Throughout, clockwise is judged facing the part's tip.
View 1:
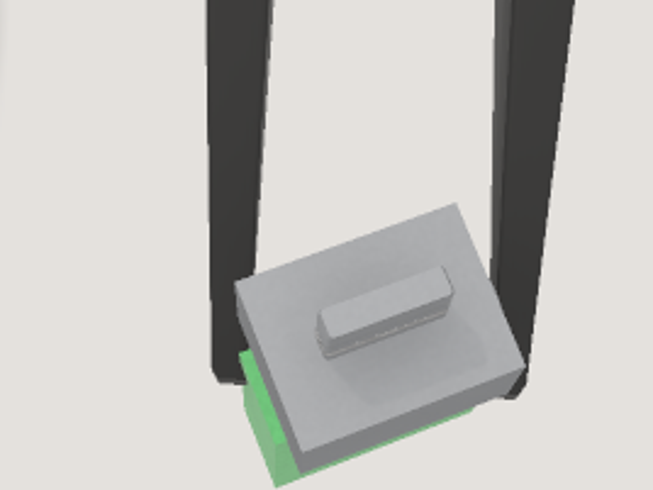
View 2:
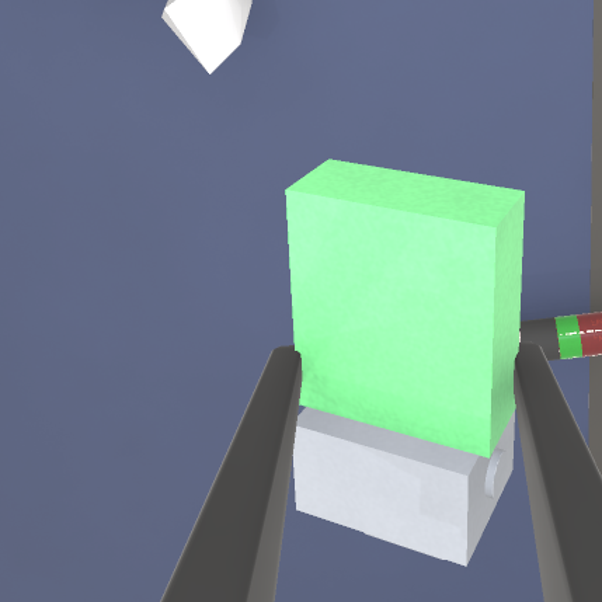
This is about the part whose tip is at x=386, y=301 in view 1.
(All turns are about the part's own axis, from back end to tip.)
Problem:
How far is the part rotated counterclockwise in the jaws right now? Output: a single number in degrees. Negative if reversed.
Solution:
24
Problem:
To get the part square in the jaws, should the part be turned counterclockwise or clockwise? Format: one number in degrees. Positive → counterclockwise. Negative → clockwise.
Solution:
-24
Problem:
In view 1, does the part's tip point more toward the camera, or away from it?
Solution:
toward
